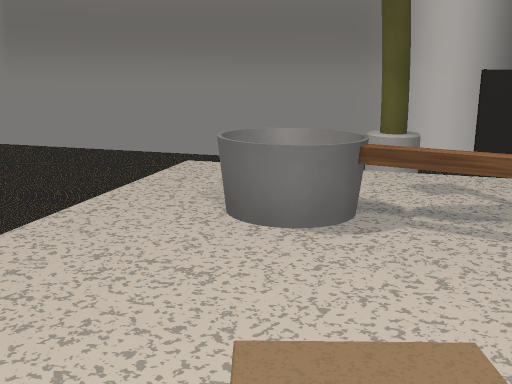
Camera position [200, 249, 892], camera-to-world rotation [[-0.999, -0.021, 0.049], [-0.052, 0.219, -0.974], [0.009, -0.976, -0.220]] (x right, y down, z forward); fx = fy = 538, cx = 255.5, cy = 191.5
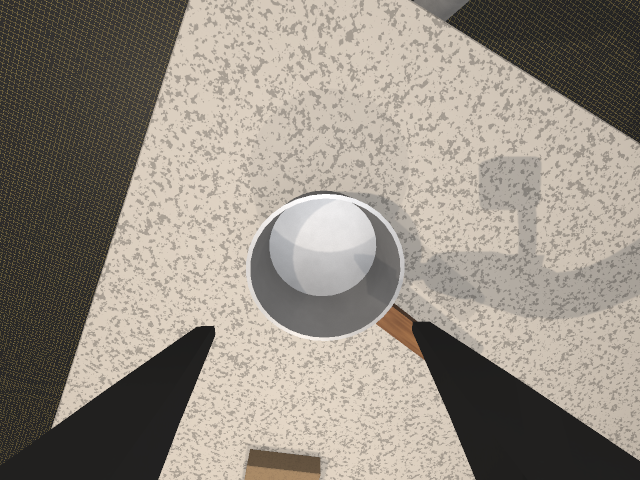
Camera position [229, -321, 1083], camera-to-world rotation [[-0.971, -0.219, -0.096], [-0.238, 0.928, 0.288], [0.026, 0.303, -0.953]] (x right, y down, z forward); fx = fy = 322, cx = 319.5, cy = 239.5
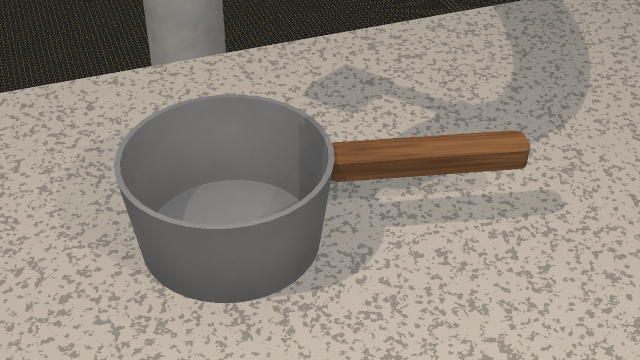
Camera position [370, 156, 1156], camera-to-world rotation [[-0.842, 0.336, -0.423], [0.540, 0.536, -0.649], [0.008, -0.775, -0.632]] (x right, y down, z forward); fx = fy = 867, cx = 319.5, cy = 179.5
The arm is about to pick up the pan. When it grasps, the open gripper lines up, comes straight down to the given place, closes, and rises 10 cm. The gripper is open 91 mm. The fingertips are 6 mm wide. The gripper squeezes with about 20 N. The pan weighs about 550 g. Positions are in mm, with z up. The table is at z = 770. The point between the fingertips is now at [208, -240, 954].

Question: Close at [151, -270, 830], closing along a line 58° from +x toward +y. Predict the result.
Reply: It swings in the fingers, since they grip too far from its center of mass.
